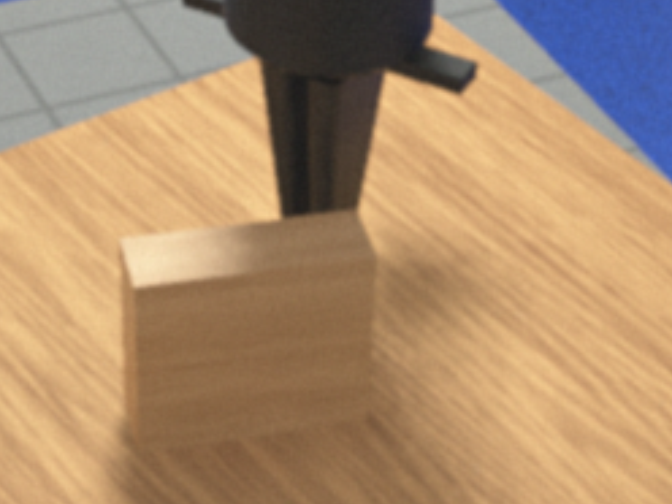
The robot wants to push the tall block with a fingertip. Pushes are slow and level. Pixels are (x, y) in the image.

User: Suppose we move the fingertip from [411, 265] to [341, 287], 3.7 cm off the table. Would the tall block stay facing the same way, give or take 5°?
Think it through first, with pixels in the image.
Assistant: In the image, it goes mostly left.
The center of mass is at [247, 332]. Projected to the push's height, it's at [247, 317].
The push's line passes through the center of mass.
Pushing left, through the center of mass, slides it with almost no turn.
Answer: Yes
